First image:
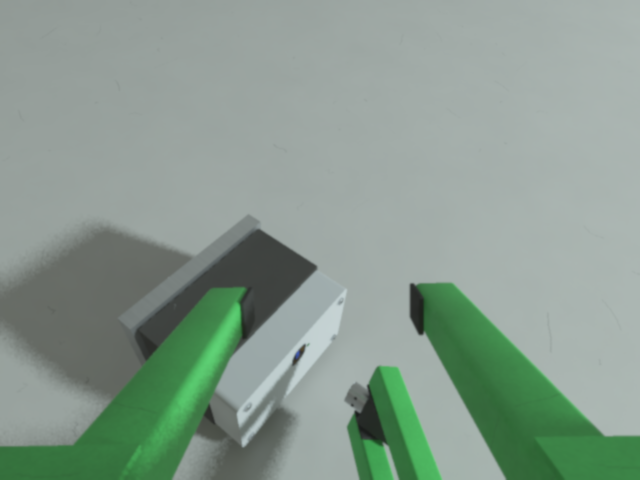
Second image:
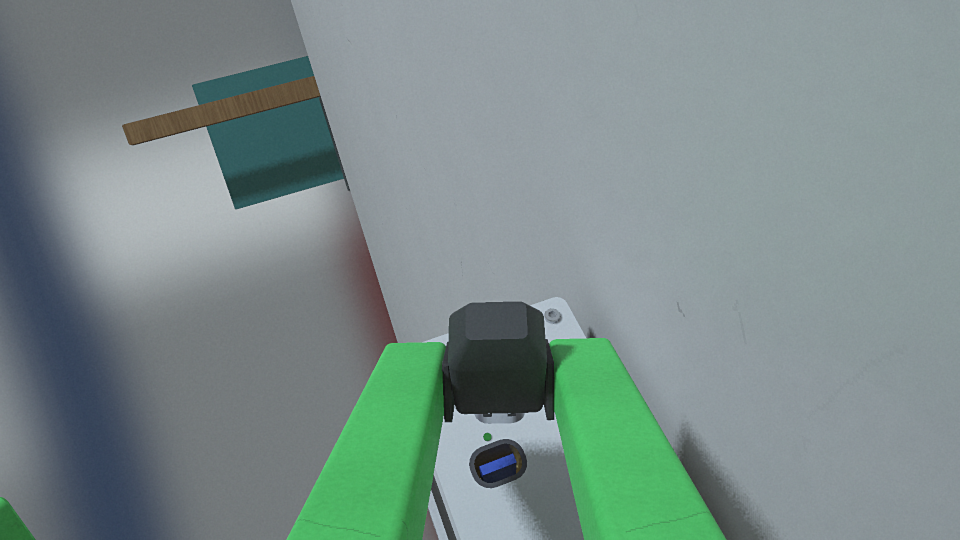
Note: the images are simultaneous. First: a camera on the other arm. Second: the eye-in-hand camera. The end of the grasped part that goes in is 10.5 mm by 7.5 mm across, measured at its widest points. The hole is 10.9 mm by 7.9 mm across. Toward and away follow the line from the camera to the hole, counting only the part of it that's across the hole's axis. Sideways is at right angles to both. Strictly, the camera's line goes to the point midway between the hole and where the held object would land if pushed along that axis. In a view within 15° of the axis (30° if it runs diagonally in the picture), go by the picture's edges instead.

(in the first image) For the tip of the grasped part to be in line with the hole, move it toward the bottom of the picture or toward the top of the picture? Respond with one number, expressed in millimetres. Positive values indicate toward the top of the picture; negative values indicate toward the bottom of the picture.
-0.5
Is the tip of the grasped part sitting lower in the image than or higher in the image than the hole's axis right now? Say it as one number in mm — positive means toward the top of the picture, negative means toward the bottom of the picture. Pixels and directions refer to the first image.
+0.5
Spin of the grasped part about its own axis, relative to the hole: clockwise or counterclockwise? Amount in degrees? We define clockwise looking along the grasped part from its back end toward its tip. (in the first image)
Clockwise, 21°
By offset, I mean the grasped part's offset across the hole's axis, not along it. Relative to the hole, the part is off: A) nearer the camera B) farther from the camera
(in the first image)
B
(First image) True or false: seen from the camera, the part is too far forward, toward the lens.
False
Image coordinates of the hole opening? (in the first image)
[298, 354]
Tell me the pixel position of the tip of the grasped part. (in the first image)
[349, 391]
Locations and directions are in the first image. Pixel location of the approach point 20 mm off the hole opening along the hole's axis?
[333, 380]
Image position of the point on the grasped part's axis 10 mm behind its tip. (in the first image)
[368, 404]
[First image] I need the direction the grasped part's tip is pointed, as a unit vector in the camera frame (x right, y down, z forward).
[-0.80, -0.48, 0.36]
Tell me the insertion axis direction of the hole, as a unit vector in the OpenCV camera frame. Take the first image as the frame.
[-0.80, -0.49, 0.34]
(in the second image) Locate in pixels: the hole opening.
[498, 463]
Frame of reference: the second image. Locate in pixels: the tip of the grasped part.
[499, 406]
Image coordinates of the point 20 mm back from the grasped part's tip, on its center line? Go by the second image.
[497, 358]
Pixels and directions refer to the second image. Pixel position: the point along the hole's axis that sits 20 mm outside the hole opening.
[498, 428]
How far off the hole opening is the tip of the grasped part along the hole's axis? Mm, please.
28.3 mm
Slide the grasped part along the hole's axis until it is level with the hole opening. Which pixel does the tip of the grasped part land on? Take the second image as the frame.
[499, 458]
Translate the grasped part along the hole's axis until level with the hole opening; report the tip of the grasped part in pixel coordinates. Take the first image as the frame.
[300, 354]
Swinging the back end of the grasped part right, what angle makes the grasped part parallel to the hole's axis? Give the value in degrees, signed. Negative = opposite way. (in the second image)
+1
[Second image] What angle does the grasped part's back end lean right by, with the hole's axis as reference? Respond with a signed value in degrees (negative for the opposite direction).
-1
